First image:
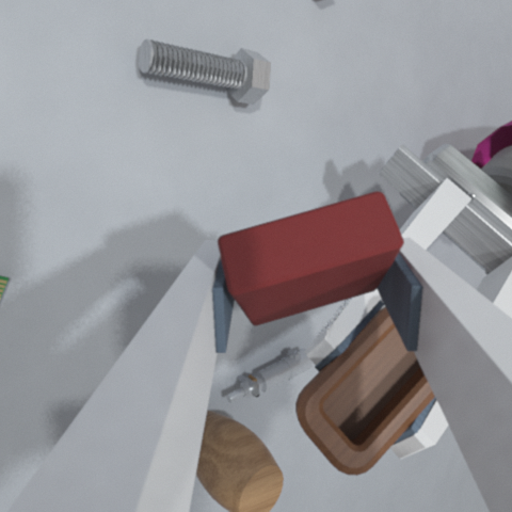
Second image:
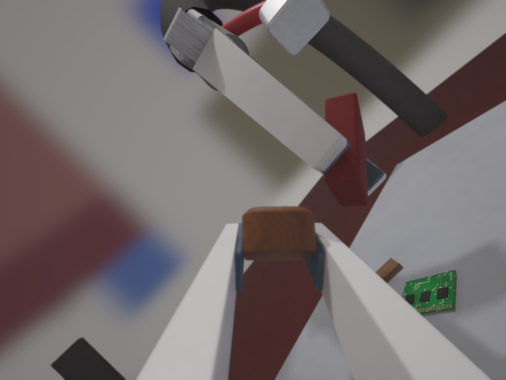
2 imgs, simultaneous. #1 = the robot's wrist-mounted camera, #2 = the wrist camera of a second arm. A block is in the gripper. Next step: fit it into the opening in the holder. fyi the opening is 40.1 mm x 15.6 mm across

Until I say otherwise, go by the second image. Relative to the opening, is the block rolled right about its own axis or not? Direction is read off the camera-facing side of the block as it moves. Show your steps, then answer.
Across its leading end, its midline runs from (335, 195) to (362, 194)
Matched to the opening, that would run from (335, 193) to (361, 196)
So it's rolled about 27° left
Answer: no
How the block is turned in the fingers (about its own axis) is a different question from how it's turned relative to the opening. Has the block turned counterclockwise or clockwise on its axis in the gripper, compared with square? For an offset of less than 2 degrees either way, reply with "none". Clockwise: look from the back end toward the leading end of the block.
counterclockwise
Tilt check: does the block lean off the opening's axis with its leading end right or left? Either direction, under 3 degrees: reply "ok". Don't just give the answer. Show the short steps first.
Leading end at (348, 195)
30 mm back along its center line: (347, 137)
If it were straight, that would be at (341, 137)
The difference has a component of 5.9 px right
At about 2.12 px/mm, that's 5.9 / 2.12 = 2.8 mm
Its back end leans asin(2.8 / 30) = 5° that way, so its leading end points left
Answer: left
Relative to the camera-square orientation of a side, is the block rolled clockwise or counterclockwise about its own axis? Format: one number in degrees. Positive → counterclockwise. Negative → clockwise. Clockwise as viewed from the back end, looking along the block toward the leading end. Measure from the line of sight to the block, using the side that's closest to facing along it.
-8
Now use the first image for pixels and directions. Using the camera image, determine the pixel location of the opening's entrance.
(385, 378)
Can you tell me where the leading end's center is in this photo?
(308, 286)
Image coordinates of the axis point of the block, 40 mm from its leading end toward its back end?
(309, 241)
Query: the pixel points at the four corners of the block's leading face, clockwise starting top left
(244, 284), (359, 251), (374, 288), (254, 323)
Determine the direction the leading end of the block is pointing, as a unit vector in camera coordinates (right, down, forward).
[0.08, 0.41, 0.91]
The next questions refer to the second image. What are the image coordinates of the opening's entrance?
(274, 220)
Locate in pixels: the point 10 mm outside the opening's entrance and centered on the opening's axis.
(274, 198)
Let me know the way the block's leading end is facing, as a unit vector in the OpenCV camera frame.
[-0.09, 0.95, -0.30]
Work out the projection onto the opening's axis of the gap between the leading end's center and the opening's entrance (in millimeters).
11.4 mm
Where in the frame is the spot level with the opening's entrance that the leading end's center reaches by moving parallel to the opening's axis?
(351, 219)
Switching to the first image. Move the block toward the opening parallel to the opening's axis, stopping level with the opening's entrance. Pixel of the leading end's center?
(305, 292)
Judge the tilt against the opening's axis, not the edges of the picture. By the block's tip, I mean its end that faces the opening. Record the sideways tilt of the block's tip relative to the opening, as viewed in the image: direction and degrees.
Right, 4°
